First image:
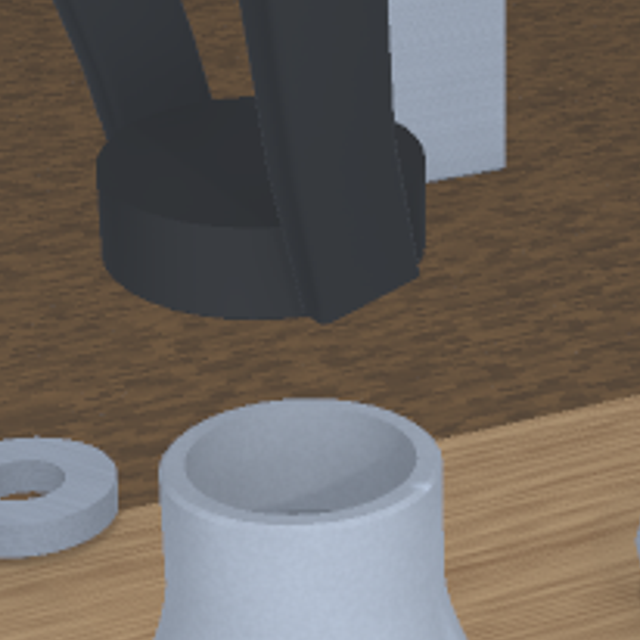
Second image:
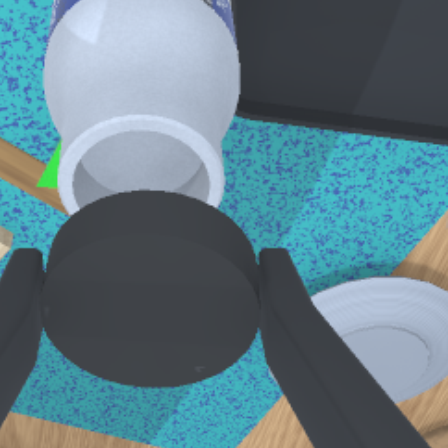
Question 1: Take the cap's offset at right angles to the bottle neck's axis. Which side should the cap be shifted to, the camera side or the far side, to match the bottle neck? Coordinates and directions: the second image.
The far side, 2.6 mm.
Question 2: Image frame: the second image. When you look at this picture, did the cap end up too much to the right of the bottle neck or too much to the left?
right
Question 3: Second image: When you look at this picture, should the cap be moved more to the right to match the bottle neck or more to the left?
left
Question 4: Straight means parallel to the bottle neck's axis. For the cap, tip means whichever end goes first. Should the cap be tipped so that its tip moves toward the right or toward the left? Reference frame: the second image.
Its tip should move toward the left.
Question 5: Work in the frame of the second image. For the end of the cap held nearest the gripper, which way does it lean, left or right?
left
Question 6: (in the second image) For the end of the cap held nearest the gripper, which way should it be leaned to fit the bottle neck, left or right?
right
